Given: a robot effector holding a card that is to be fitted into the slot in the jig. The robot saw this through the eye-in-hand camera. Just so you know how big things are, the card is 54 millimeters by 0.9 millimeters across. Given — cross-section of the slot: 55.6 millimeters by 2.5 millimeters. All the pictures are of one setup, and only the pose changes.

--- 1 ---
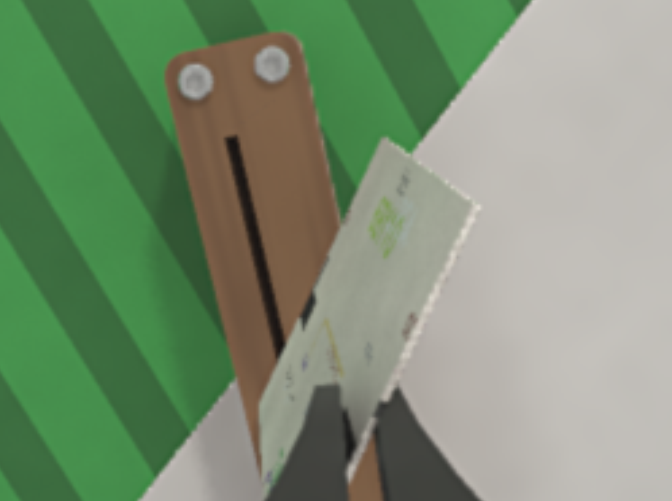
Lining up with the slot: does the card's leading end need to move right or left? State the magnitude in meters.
Left, 0.010 m
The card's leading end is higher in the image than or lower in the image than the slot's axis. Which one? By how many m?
Higher, 0.003 m
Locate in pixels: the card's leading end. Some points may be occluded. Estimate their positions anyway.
(321, 273)
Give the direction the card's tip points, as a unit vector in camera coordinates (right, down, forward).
[-0.06, -0.18, 0.98]

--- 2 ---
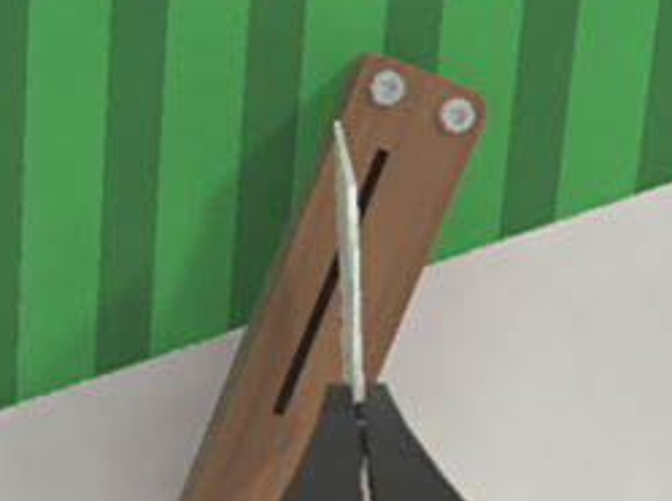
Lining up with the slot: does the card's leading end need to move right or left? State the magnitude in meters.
Left, 0.002 m
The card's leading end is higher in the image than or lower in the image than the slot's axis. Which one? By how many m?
Higher, 0.005 m
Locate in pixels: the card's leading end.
(341, 269)
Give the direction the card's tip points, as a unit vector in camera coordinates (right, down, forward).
[0.00, -0.19, 0.98]

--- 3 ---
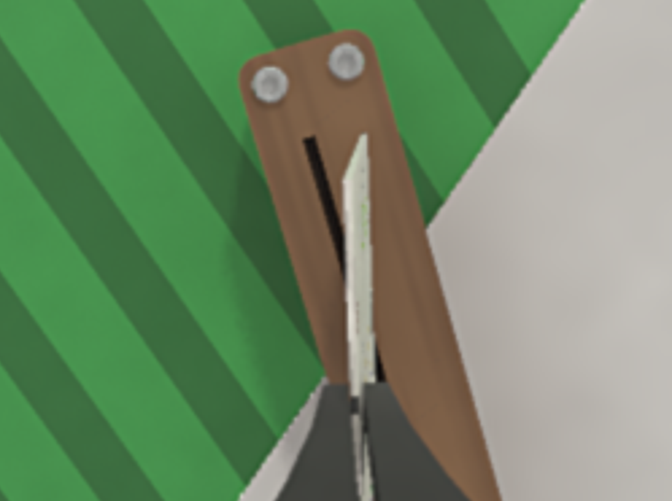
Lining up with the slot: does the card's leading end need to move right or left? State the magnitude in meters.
Left, 0.003 m
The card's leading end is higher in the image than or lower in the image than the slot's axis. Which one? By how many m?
0.000 m
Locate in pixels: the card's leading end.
(369, 282)
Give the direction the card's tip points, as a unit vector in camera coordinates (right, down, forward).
[0.06, -0.16, 0.99]

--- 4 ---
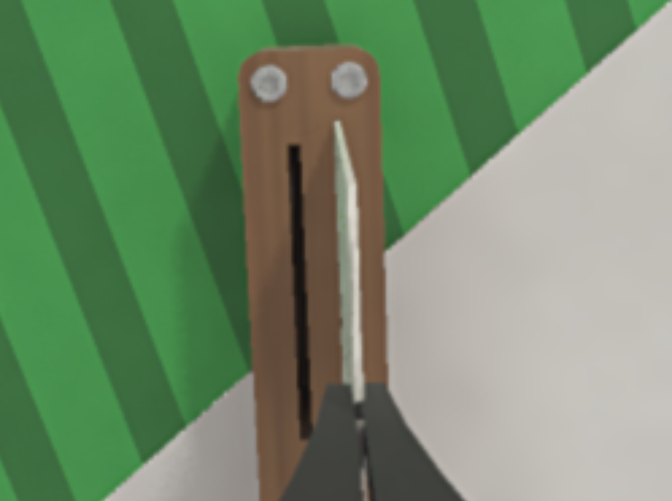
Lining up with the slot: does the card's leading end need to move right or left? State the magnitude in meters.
Left, 0.008 m
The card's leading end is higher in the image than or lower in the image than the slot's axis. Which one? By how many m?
Higher, 0.005 m
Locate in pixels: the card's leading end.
(341, 269)
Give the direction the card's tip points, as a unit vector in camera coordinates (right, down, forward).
[0.00, -0.19, 0.98]

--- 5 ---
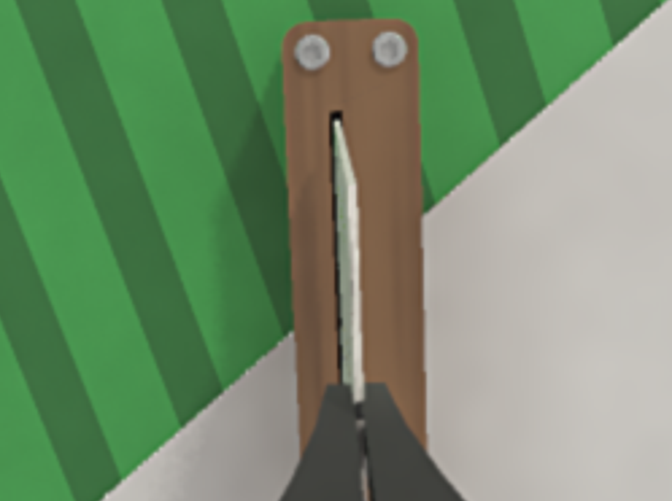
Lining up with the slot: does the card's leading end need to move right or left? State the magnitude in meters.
0.000 m
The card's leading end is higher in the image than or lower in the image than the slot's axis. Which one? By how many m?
0.000 m
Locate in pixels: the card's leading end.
(341, 269)
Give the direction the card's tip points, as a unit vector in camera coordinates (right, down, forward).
[0.00, -0.19, 0.98]

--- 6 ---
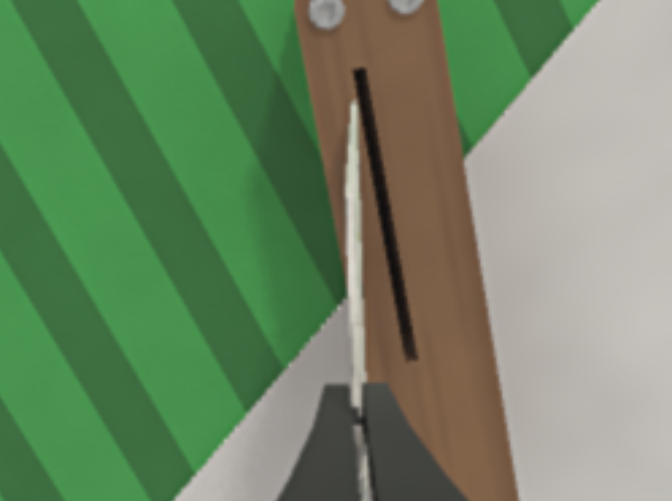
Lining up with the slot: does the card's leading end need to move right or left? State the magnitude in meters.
Right, 0.005 m
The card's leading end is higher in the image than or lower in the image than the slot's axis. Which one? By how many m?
Lower, 0.005 m
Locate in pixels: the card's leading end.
(358, 251)
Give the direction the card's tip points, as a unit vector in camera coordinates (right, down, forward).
[0.04, -0.24, 0.97]

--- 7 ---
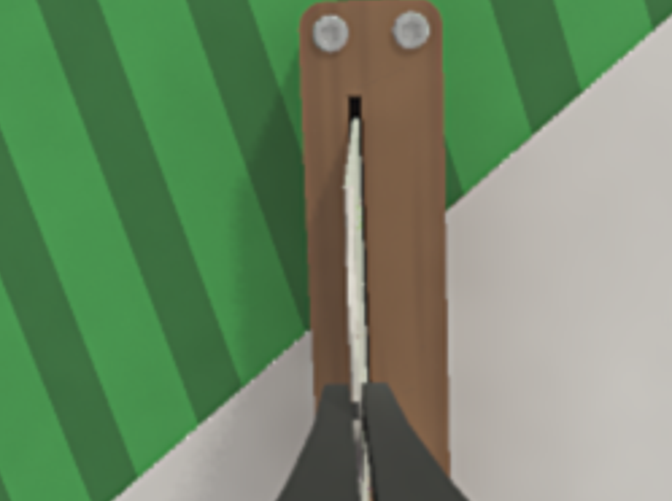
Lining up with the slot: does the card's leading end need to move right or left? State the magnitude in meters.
0.000 m
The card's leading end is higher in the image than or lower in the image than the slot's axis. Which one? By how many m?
Lower, 0.003 m
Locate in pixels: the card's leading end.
(360, 267)
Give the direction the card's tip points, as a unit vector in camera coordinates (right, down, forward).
[0.04, -0.20, 0.98]

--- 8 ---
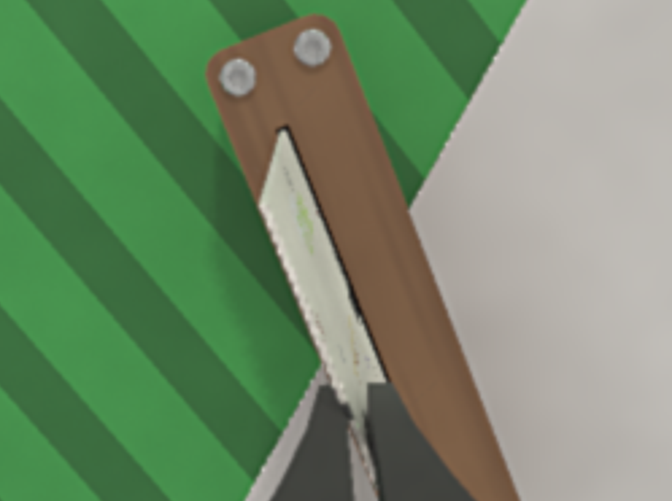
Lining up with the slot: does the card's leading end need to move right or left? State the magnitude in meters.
0.000 m
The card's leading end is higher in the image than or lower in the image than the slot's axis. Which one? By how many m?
0.000 m
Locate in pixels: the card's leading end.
(338, 269)
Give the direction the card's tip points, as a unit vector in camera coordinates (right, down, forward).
[0.00, -0.19, 0.98]
